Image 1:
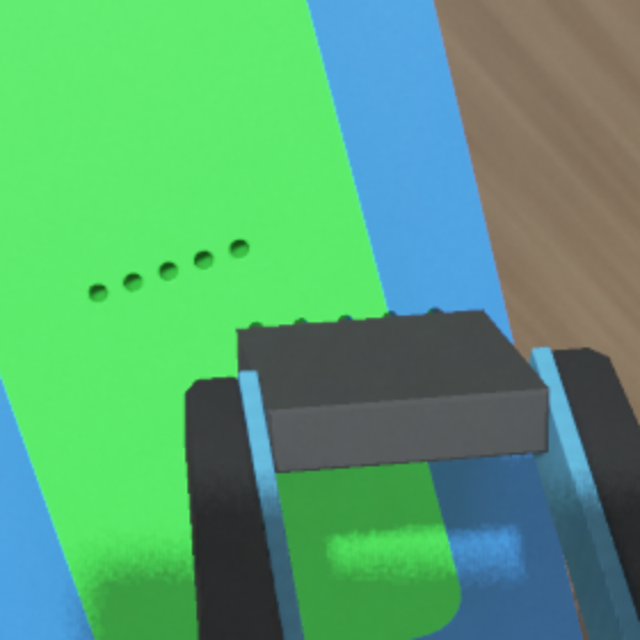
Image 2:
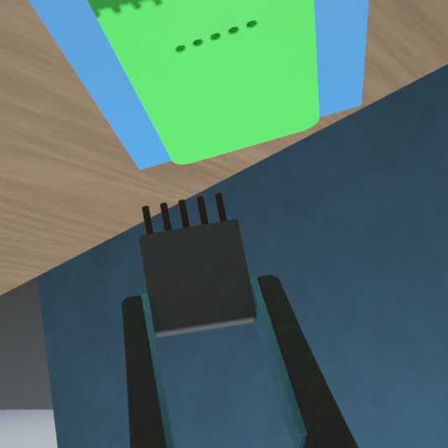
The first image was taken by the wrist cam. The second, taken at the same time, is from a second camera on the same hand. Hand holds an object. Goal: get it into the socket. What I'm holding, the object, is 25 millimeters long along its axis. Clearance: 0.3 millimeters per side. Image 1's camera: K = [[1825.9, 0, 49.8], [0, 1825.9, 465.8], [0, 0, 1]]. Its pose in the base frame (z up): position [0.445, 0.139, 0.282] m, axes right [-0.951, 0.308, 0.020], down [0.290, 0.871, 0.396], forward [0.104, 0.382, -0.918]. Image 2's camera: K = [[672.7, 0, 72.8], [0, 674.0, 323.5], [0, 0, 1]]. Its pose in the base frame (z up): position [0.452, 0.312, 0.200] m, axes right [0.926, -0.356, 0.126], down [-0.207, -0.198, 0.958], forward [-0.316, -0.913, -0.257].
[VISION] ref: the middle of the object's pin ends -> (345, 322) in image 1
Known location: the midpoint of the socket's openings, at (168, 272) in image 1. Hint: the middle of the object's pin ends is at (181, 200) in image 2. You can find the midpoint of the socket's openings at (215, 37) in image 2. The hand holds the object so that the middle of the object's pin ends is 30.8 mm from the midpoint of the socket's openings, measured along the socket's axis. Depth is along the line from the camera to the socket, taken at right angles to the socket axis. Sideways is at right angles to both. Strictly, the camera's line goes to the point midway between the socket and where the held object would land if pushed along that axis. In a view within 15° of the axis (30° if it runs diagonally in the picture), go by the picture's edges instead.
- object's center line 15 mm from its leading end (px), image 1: (380, 383)
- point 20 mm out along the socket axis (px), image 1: (187, 342)
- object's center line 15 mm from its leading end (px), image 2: (195, 275)
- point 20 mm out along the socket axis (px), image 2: (234, 127)
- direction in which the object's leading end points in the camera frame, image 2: [-0.13, -0.97, 0.22]
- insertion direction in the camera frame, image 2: [-0.13, -0.96, 0.26]
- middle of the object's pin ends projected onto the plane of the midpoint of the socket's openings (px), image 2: (156, 62)
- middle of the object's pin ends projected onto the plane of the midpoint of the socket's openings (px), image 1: (290, 216)
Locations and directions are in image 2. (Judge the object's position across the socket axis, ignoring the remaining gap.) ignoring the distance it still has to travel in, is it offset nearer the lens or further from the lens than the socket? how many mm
further from the lens, 2.7 mm
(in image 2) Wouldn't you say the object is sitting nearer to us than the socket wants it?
No
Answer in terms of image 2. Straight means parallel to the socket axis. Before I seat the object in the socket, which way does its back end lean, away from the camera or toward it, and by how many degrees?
Away from the camera, by 2 degrees.
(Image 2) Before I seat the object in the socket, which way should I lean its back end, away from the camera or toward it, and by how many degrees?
Toward the camera, by 2 degrees.
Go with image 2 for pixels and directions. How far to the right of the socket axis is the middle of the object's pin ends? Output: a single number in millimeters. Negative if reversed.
-12.2
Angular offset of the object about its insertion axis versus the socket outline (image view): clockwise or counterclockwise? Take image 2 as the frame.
clockwise
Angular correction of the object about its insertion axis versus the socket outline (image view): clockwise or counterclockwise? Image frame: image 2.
counterclockwise
